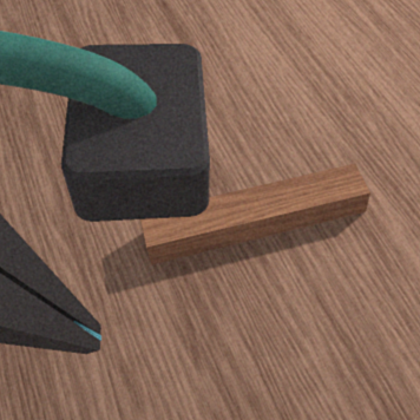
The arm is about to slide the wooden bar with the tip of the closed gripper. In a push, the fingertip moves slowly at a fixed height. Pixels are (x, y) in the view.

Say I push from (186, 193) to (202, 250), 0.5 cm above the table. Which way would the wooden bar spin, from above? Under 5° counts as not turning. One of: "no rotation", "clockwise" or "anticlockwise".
anticlockwise
